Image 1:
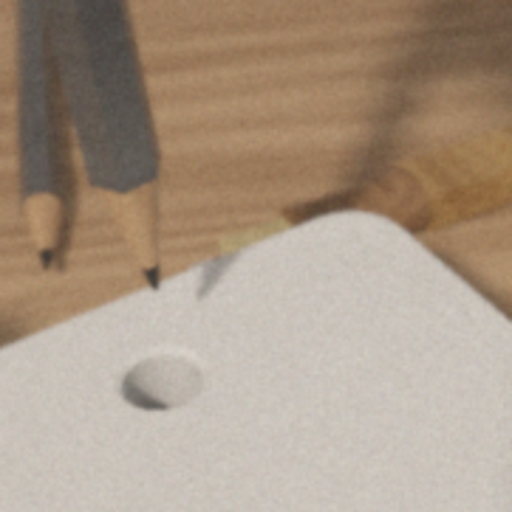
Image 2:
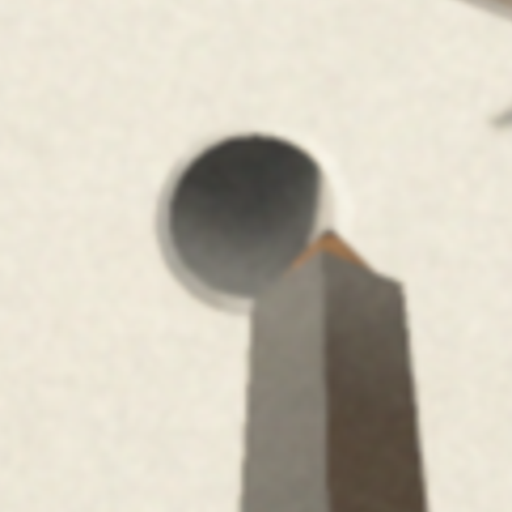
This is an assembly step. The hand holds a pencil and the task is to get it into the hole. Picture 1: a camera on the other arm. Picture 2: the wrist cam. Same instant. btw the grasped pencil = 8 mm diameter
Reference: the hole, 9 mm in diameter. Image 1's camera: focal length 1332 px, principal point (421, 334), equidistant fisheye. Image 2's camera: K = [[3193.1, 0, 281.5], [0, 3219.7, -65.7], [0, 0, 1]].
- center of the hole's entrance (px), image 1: (161, 377)
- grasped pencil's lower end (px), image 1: (155, 288)
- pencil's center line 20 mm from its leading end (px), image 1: (118, 140)
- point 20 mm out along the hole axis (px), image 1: (137, 231)
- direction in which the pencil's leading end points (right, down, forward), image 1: [0.05, 0.70, 0.72]
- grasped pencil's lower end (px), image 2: (330, 236)
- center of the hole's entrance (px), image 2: (254, 220)
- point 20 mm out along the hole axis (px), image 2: (289, 334)
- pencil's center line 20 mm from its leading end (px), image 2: (333, 359)
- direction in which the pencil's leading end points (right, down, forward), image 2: [0.01, -0.17, 0.98]
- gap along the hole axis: 9.7 mm
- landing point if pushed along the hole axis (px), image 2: (310, 186)
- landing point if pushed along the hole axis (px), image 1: (166, 356)

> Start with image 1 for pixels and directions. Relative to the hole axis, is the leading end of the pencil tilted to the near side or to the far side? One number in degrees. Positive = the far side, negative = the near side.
3.7

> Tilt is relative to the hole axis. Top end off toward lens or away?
toward

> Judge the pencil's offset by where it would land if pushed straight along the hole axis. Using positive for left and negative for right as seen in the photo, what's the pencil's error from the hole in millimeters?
-0.9 mm

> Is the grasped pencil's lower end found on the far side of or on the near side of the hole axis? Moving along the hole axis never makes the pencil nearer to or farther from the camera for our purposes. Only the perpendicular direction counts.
far side

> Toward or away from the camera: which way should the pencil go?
Toward the camera

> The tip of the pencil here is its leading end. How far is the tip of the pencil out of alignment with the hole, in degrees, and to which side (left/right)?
4.3 degrees, right

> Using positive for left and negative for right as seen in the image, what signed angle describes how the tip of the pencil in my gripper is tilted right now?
-4.3°

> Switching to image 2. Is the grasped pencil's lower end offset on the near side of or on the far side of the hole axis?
near side

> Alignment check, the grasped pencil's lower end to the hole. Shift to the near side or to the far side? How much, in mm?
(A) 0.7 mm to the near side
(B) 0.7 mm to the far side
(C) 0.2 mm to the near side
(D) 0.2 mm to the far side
B

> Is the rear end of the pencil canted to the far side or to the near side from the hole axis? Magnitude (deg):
2.2 deg to the near side

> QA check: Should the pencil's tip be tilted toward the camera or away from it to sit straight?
The tip should be tilted 2.2° toward the camera.
